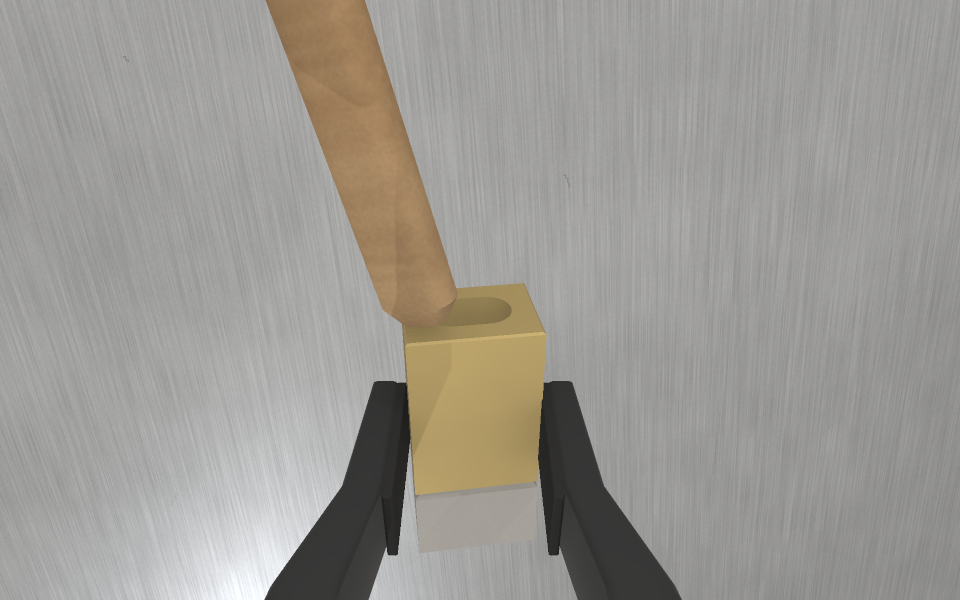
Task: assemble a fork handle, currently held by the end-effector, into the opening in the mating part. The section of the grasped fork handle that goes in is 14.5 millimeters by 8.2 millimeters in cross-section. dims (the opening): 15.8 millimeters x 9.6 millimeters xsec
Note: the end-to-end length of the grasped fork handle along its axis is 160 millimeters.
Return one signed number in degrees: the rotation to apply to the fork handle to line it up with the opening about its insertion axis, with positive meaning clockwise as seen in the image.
-32

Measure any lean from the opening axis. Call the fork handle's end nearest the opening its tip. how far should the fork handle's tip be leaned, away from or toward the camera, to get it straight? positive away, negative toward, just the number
+4°

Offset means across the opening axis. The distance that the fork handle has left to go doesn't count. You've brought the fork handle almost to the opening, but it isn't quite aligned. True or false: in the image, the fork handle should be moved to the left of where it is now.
False

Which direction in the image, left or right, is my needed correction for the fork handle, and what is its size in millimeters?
Right, 7.9 mm

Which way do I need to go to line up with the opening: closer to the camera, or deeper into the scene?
Deeper into the scene.

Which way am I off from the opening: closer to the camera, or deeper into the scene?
Closer to the camera.

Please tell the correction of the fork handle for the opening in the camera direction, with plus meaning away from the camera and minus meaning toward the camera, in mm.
+5.1 mm

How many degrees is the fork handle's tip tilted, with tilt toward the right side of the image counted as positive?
15°

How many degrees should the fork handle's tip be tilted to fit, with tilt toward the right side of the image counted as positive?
-15°
